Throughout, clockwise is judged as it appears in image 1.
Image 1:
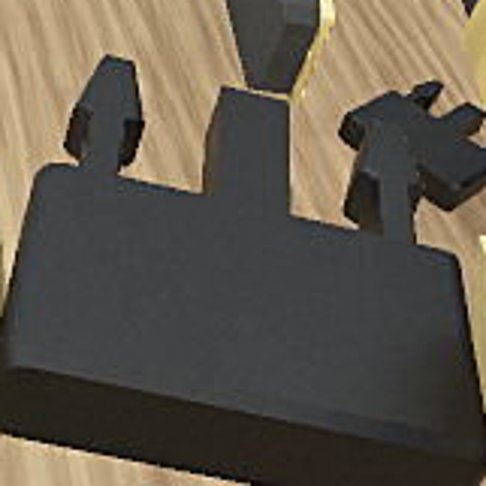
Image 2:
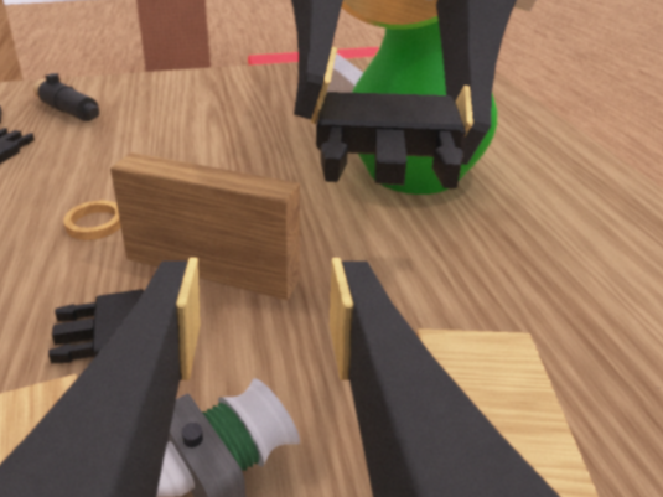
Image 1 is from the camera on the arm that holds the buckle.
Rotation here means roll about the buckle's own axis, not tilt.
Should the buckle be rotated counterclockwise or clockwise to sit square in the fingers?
Counterclockwise
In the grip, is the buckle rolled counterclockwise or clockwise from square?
Clockwise
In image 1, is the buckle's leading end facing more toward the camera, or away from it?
Away
